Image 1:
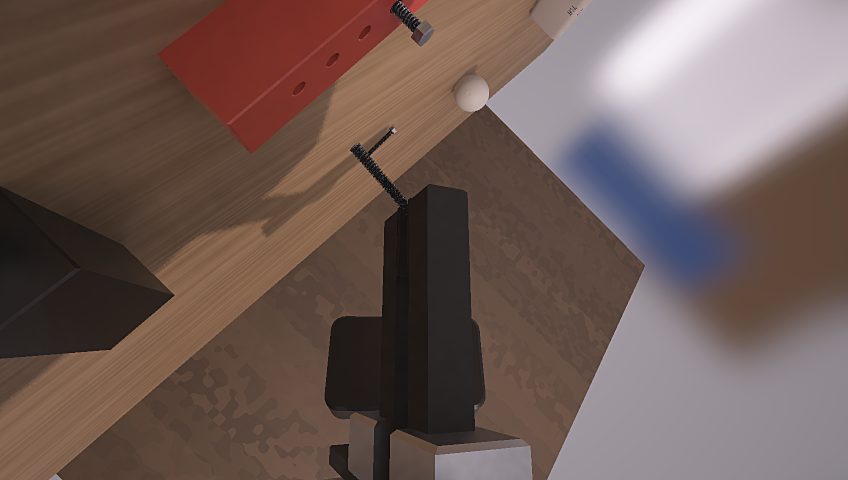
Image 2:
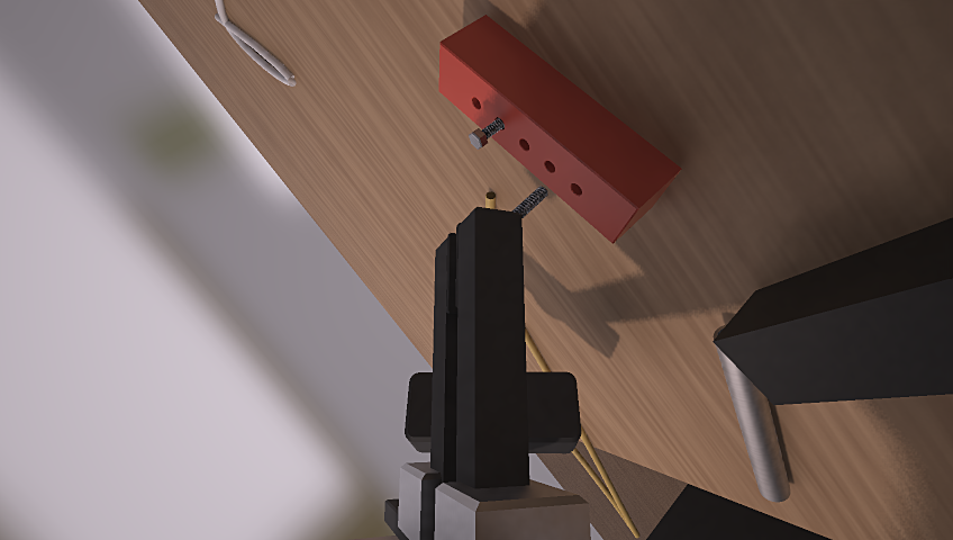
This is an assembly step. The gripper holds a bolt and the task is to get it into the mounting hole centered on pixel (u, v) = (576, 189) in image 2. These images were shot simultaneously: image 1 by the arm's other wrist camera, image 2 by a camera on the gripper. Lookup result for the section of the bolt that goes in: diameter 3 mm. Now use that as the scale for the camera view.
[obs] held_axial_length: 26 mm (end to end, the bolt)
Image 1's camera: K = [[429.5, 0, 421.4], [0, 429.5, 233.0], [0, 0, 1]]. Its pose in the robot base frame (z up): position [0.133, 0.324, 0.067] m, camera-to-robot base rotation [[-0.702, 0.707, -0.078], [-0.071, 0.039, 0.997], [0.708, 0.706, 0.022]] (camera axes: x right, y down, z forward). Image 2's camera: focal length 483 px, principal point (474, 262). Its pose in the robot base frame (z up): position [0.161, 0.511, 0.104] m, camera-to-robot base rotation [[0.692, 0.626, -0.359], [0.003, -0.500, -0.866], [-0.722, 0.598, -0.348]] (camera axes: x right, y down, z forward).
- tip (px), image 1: (354, 146)
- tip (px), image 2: (543, 191)
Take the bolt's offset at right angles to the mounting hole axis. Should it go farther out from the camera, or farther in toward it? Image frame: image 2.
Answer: Farther out from the camera, 9.5 mm.
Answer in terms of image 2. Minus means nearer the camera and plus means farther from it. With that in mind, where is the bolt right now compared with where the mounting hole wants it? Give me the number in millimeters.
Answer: -9.5 mm
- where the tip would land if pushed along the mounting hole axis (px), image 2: (581, 159)
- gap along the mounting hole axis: 13.8 mm
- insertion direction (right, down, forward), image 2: [0.72, -0.60, 0.35]
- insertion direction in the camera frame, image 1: [-0.71, -0.71, -0.02]
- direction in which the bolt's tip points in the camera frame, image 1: [-0.65, -0.76, -0.08]
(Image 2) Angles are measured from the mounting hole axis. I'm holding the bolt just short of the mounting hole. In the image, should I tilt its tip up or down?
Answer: Down
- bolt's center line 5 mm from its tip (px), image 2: (530, 203)
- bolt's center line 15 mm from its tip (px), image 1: (396, 196)
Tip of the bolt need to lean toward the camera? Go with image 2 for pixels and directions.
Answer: Yes
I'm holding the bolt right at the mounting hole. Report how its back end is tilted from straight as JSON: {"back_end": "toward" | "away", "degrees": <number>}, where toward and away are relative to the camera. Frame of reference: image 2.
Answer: {"back_end": "toward", "degrees": 5}
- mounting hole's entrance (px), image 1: (299, 89)
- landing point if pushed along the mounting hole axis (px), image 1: (311, 103)
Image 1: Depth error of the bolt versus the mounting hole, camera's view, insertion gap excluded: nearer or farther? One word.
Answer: farther
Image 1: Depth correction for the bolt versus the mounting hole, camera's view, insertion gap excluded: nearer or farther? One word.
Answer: nearer
